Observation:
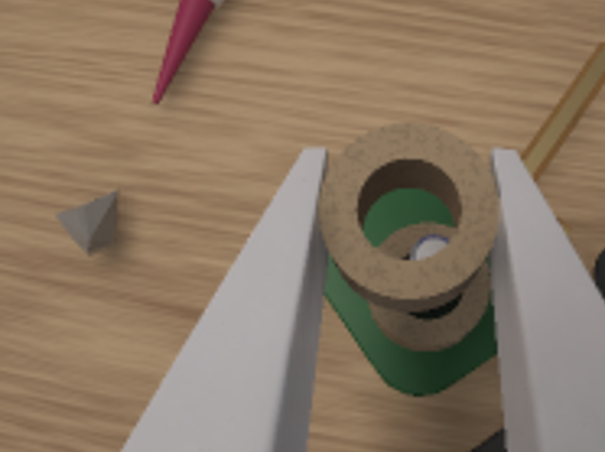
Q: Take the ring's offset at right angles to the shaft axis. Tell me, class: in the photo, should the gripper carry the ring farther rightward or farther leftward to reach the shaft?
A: It should carry it farther rightward.

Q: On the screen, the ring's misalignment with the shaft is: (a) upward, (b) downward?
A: (a) upward
